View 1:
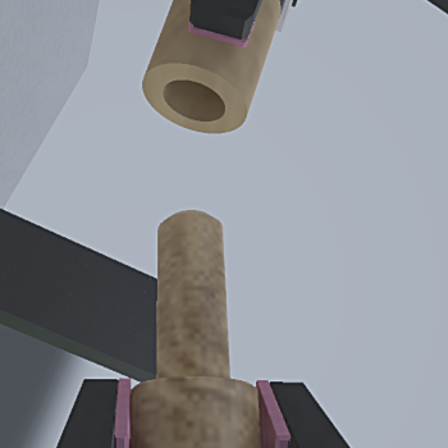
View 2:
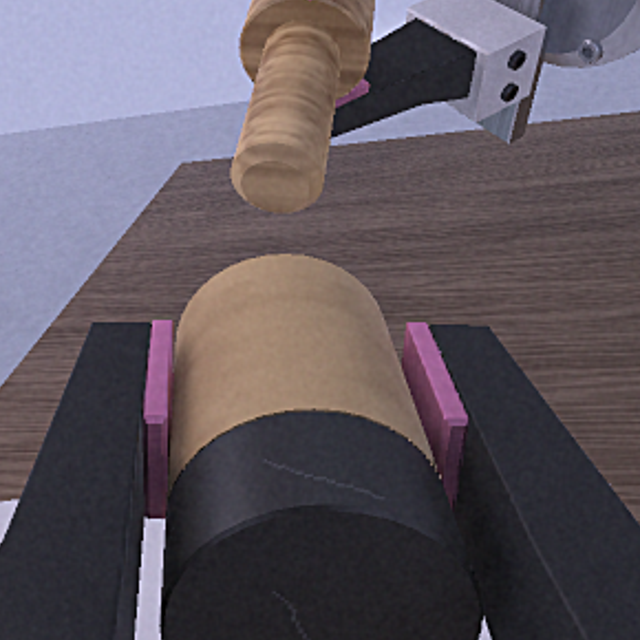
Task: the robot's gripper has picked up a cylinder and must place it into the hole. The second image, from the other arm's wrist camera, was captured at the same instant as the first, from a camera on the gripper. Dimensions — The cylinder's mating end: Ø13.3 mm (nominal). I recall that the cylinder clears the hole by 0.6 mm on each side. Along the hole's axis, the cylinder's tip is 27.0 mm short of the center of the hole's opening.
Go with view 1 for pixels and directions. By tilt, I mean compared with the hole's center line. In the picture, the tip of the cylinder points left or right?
left

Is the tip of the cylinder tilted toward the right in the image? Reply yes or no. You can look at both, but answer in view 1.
no

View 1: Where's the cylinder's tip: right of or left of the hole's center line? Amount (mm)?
7.7 mm right

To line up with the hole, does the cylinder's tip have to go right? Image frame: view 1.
no

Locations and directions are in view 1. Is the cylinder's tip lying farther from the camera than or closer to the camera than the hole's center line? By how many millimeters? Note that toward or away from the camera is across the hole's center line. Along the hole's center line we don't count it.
1.9 mm closer

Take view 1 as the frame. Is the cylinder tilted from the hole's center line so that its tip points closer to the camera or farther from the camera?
farther

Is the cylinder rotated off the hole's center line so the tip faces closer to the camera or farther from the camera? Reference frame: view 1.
farther
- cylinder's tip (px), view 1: (190, 222)
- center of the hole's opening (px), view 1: (193, 101)
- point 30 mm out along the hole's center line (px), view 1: (149, 226)
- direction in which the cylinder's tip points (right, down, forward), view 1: [0.01, -0.92, 0.38]
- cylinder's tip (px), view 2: (274, 187)
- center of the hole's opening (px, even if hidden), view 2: (280, 346)
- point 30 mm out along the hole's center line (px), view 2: (264, 227)
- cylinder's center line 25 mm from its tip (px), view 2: (296, 85)
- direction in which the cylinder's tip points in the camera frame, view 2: [-0.21, 0.65, -0.73]
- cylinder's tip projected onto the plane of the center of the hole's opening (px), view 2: (293, 287)
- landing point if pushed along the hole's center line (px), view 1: (228, 109)

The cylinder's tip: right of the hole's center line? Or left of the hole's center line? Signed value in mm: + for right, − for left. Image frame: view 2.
+2.5

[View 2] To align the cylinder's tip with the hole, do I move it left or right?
left

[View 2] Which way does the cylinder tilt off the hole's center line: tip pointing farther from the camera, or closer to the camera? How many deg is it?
16° farther

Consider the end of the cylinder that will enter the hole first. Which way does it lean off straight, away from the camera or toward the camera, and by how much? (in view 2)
Away from the camera, 16°
